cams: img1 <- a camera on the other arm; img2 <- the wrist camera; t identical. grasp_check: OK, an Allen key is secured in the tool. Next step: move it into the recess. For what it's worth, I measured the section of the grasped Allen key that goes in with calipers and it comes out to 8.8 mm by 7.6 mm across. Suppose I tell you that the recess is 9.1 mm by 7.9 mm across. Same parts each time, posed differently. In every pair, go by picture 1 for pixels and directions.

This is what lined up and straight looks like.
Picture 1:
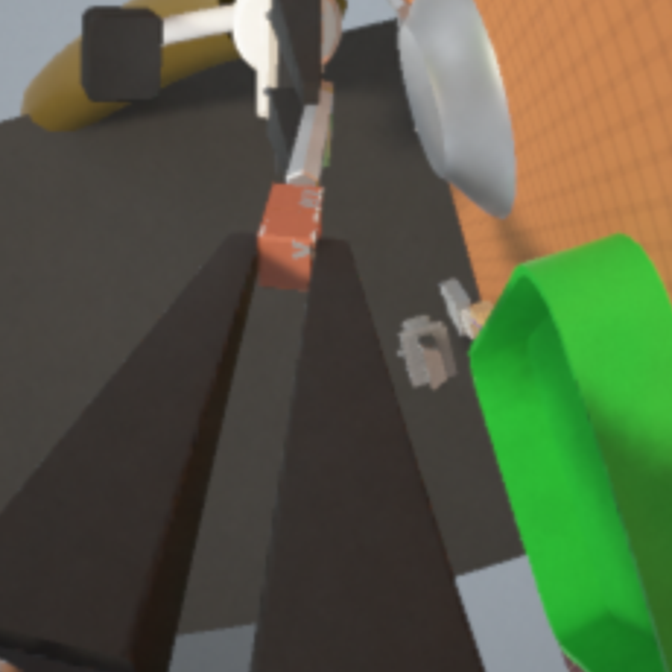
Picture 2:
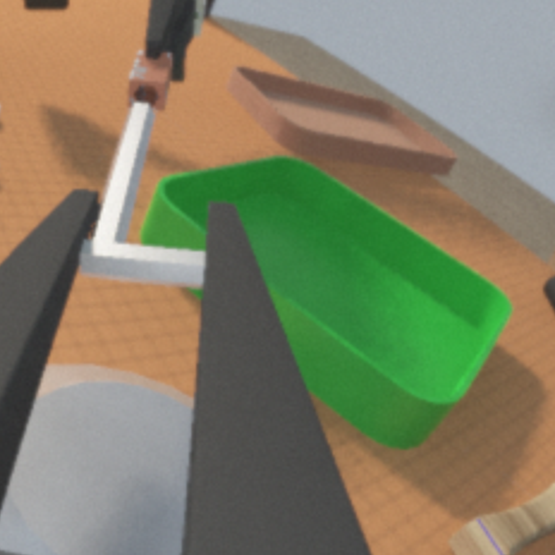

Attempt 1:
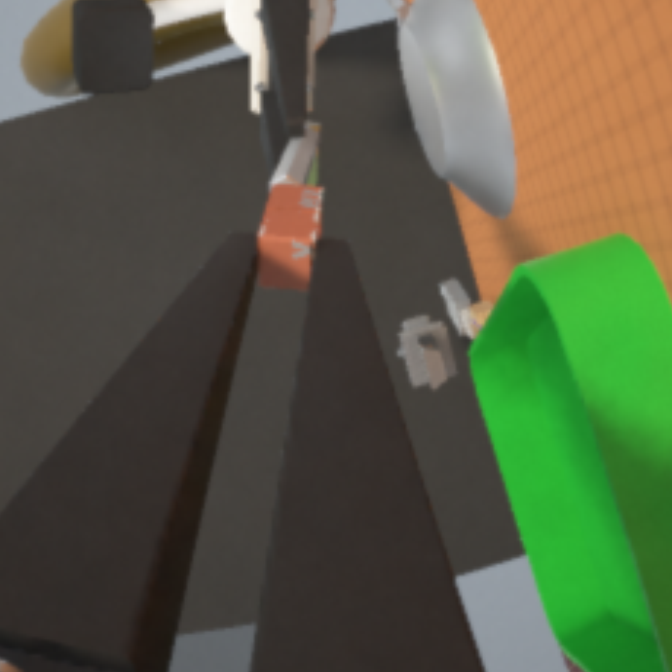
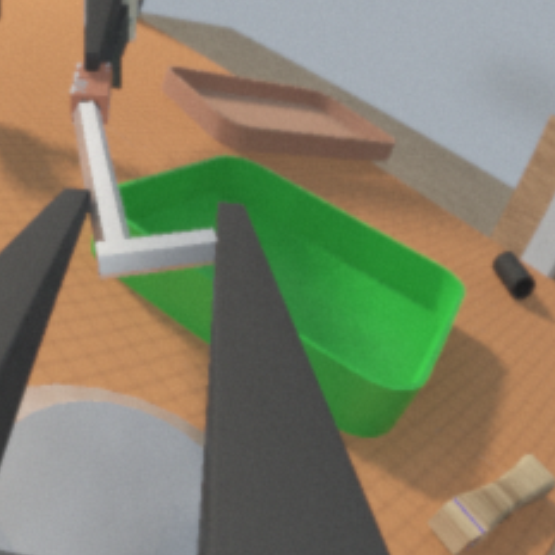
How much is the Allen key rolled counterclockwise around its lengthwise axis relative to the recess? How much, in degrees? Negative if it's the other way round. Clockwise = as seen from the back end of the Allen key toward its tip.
0
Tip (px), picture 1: [285, 193]
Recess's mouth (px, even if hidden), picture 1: [297, 209]

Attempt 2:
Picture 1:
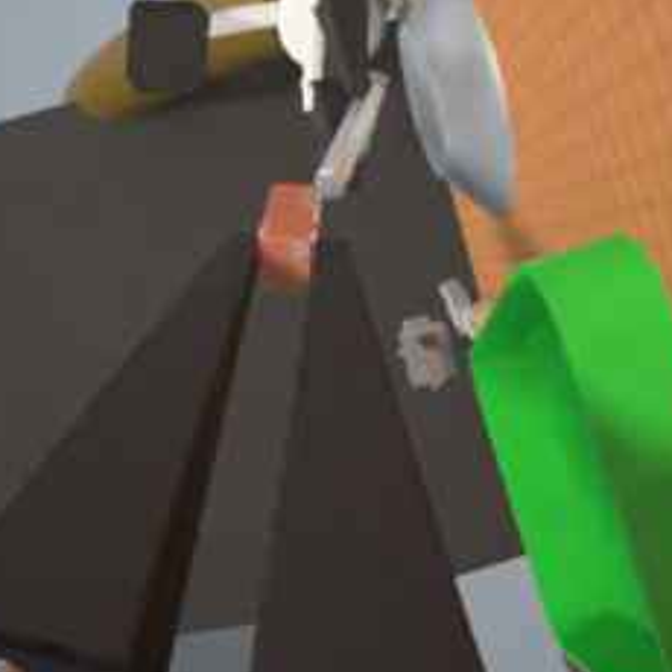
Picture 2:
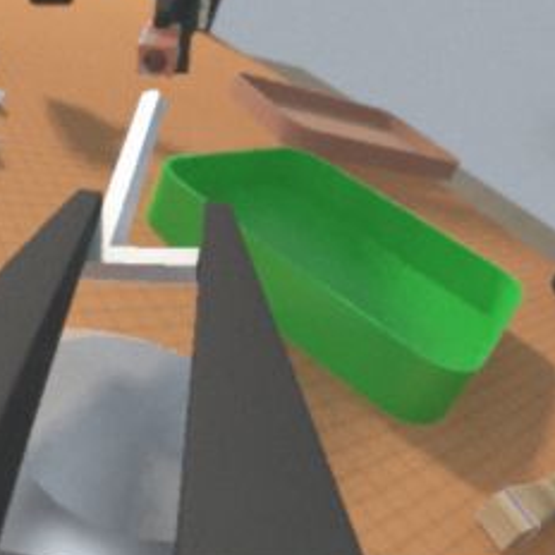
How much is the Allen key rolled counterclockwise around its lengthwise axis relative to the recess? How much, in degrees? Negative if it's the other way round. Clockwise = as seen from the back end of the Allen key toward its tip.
11
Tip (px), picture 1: [330, 185]
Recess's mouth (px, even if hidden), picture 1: [297, 209]

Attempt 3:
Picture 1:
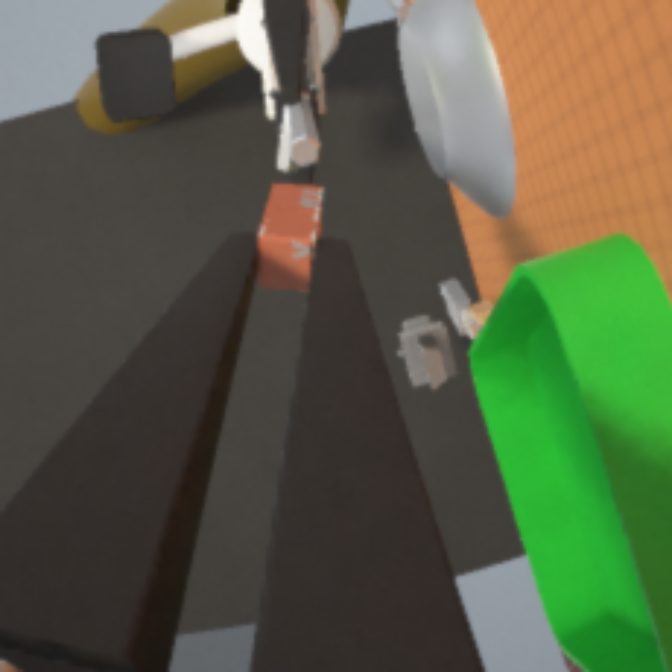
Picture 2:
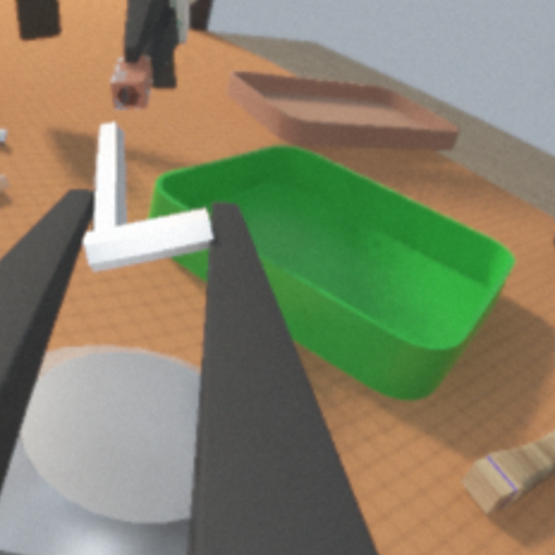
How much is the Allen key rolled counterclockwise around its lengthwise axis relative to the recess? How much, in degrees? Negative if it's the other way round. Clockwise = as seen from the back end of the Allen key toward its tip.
6
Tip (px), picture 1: [304, 151]
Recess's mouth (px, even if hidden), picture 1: [297, 209]

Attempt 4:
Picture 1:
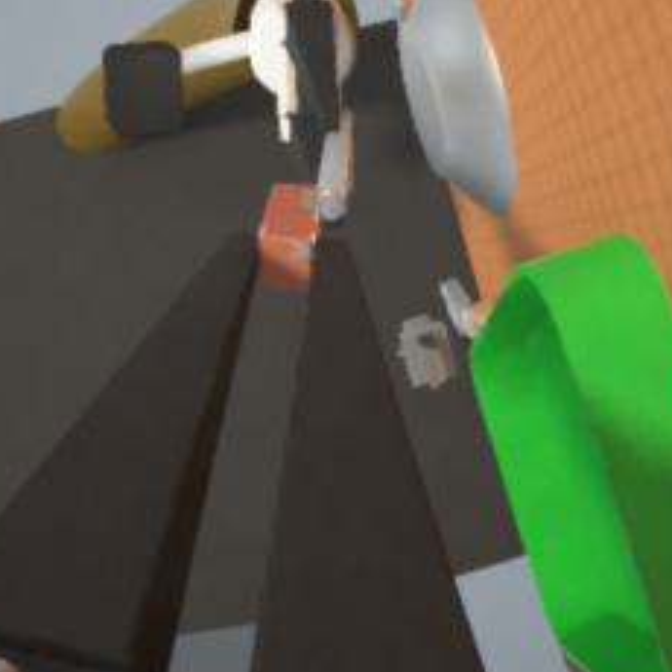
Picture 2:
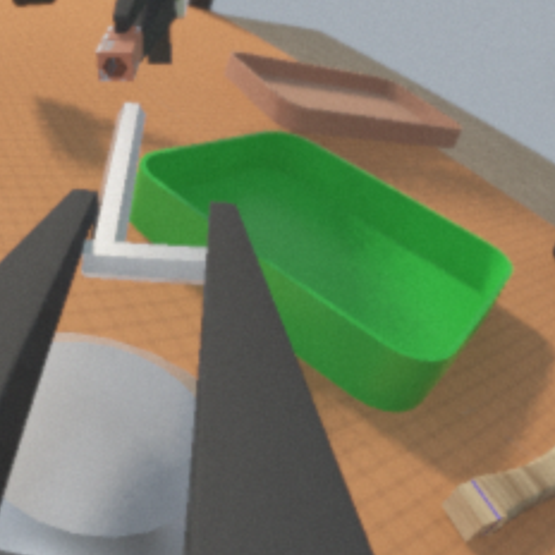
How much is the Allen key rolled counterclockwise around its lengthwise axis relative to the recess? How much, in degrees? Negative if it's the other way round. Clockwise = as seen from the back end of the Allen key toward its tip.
-4
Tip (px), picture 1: [330, 206]
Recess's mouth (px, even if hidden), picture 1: [297, 209]

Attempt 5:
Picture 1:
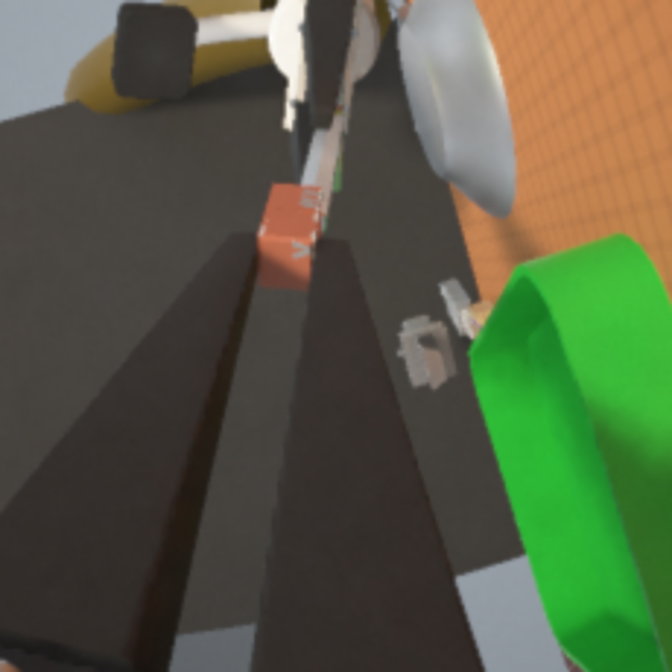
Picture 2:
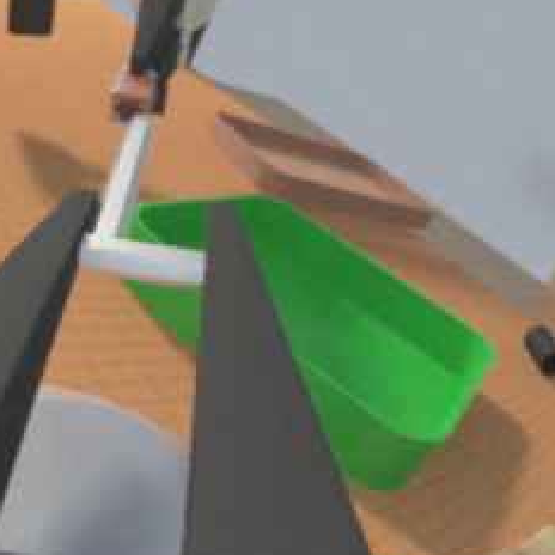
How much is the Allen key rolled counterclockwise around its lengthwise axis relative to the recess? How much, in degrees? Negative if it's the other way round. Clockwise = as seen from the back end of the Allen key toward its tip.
-1
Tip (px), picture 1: [309, 222]
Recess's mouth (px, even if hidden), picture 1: [297, 209]
